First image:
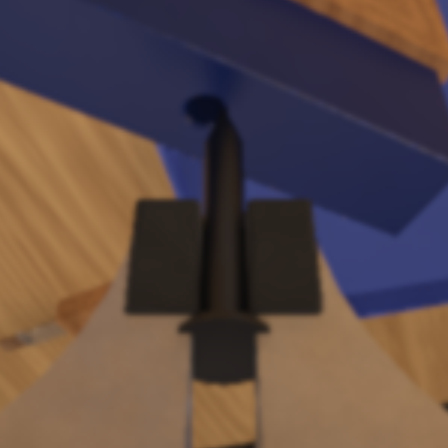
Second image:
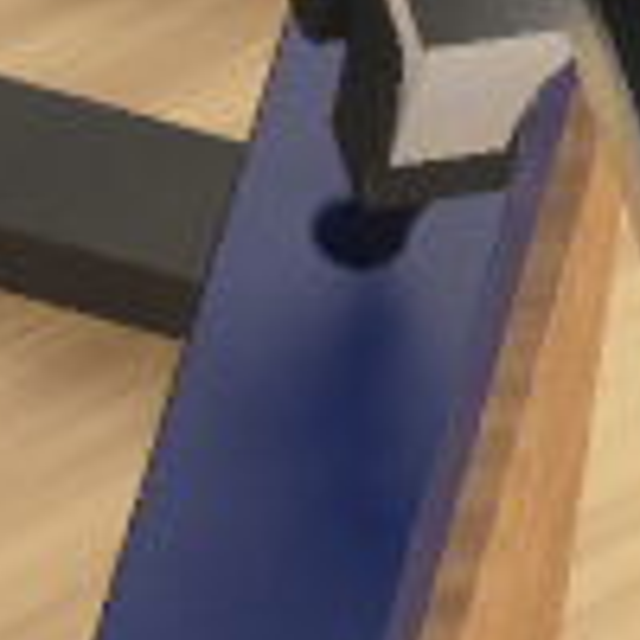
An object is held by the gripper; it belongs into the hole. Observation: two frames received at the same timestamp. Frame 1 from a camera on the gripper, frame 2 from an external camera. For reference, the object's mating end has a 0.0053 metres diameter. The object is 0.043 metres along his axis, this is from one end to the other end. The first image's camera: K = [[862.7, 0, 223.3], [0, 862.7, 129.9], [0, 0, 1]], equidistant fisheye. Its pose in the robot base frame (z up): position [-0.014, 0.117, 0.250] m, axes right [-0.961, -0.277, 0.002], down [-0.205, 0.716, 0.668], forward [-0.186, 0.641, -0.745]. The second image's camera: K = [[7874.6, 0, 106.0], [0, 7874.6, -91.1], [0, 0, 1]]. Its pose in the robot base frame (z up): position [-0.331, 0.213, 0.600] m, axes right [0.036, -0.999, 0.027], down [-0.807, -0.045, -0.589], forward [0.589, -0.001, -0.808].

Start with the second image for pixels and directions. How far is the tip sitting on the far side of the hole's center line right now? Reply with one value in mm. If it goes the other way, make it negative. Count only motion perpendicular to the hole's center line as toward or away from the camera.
-2.4

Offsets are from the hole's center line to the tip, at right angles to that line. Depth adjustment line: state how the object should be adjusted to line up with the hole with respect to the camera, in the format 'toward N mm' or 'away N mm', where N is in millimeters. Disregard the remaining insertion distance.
away 2.4 mm

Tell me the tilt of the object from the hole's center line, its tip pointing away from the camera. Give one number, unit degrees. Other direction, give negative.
-2

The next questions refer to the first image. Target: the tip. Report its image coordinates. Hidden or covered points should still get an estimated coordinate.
(223, 110)

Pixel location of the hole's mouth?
(204, 111)

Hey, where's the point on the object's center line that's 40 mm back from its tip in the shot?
(223, 331)

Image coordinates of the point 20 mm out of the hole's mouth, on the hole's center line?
(202, 215)

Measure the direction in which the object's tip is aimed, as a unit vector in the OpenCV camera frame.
[0.00, -0.61, 0.79]

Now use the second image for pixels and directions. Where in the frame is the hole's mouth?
(359, 229)

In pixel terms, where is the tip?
(375, 259)

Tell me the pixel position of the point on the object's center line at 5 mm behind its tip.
(385, 216)

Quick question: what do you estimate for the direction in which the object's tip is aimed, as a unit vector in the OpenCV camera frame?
[-0.10, 0.60, 0.79]

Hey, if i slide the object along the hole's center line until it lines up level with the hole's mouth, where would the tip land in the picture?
(375, 260)

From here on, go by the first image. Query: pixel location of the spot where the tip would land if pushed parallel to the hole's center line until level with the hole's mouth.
(223, 110)

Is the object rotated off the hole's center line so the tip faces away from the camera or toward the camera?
away

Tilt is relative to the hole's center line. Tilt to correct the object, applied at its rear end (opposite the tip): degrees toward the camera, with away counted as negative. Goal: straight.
-4°
